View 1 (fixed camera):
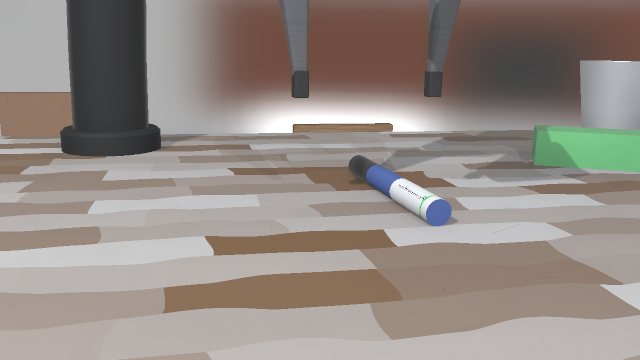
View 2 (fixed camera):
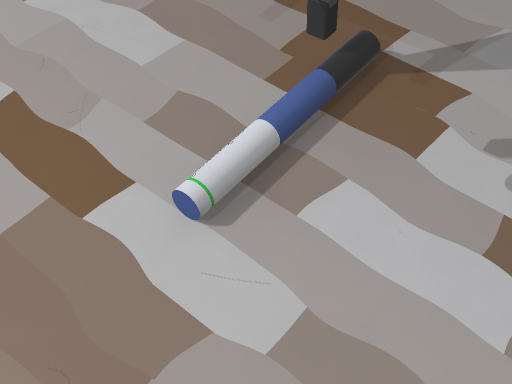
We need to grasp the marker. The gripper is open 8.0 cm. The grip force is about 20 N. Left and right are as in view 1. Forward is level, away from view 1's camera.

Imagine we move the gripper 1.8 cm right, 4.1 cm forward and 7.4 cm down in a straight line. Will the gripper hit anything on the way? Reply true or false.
true
